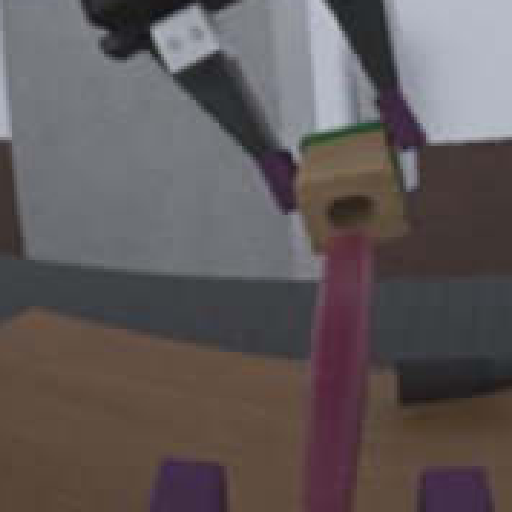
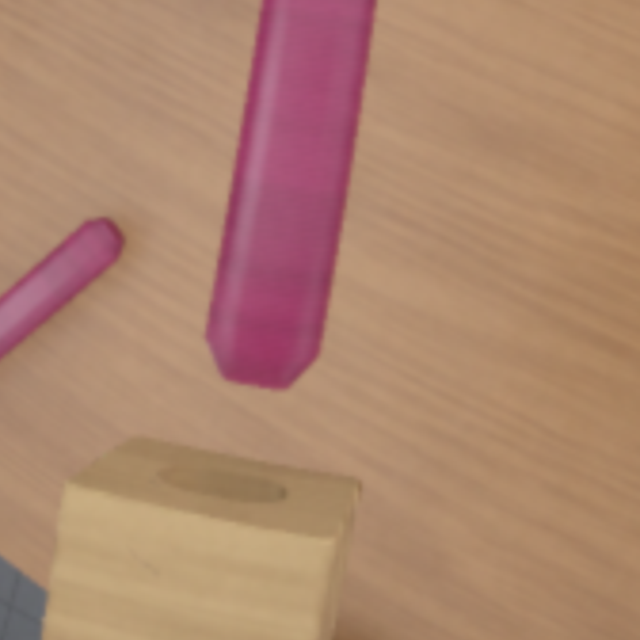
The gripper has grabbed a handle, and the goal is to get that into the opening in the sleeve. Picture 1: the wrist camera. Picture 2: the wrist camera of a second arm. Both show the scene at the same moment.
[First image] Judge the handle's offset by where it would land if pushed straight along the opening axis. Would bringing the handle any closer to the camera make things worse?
No

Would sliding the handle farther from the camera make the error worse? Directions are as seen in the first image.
Yes

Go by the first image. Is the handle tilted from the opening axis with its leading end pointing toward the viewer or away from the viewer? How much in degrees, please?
toward, 1°

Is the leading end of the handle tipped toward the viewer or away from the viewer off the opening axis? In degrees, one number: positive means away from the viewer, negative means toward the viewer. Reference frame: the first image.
-1

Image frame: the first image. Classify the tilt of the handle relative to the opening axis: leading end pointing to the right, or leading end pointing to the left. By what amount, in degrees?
right, 1°
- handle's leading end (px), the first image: (350, 240)
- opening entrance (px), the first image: (350, 212)
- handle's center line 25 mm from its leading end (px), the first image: (346, 283)
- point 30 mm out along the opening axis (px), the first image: (349, 257)
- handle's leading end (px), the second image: (255, 381)
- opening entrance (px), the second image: (222, 483)
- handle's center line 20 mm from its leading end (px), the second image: (287, 198)
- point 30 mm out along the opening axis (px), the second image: (266, 204)
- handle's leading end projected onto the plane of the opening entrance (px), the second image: (240, 476)
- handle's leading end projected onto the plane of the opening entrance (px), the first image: (350, 224)

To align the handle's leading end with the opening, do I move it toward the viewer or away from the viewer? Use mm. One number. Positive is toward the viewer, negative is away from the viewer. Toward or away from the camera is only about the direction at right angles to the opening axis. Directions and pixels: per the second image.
3.5

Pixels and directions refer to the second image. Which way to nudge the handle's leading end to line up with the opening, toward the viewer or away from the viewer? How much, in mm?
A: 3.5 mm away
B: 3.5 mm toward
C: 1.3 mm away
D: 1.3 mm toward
B
